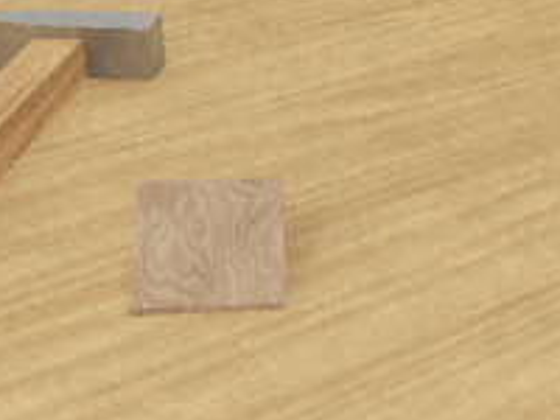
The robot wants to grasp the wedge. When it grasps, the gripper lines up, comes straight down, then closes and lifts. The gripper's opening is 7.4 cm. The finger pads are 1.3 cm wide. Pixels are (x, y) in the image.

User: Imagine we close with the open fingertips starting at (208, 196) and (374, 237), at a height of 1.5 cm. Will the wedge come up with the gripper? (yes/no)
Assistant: no
